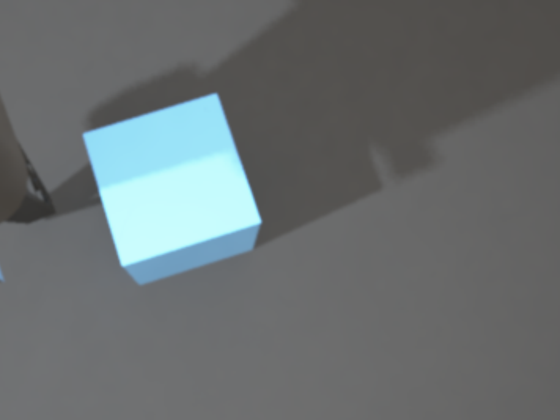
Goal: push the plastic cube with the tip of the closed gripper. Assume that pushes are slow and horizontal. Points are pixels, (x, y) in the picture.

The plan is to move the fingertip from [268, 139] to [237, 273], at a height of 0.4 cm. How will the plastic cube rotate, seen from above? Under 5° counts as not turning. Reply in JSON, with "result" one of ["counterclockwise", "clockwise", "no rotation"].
{"result": "clockwise"}

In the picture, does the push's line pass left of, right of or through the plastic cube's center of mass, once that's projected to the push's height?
Right of it

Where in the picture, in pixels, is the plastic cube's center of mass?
[175, 196]

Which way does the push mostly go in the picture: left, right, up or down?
down
